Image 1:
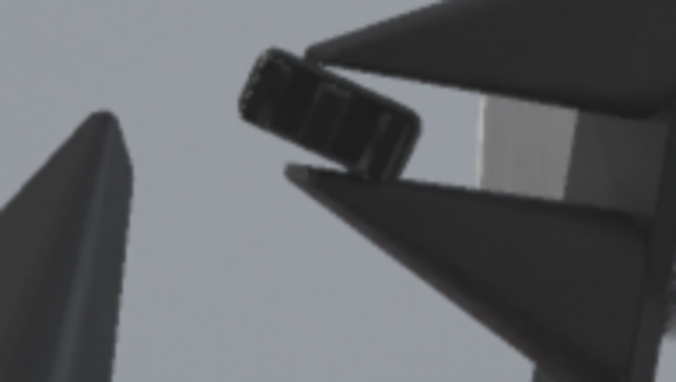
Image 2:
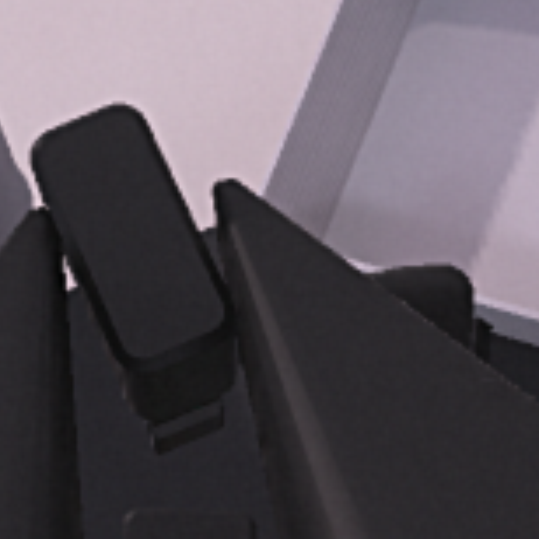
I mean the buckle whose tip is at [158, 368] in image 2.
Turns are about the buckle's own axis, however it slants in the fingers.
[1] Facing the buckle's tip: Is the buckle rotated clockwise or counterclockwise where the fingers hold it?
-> clockwise
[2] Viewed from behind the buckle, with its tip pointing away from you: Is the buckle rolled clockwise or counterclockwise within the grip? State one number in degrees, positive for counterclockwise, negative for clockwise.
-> 15
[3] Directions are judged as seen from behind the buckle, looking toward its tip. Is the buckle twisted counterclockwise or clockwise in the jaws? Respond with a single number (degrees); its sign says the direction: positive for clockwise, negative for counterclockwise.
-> -15
